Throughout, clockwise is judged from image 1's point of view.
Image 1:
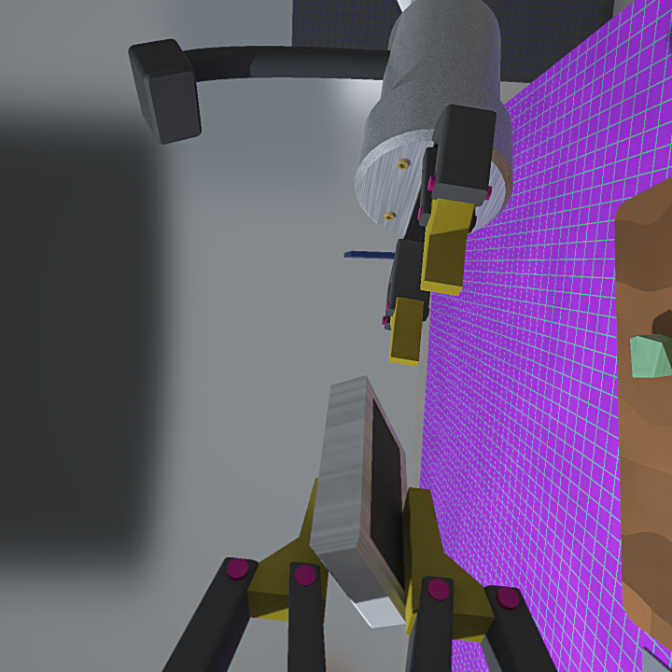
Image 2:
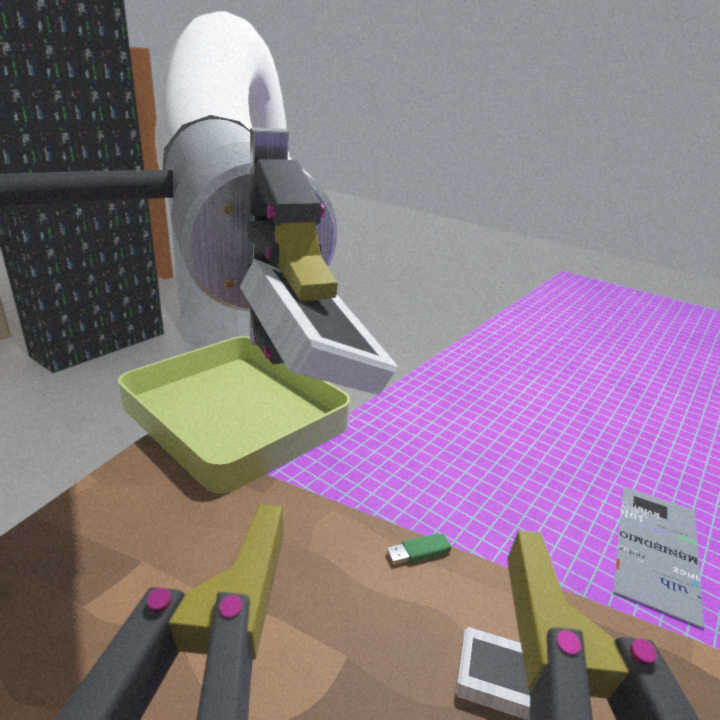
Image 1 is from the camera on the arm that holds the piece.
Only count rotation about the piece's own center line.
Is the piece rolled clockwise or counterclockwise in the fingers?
counterclockwise

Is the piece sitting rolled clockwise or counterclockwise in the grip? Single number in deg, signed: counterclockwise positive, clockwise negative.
27
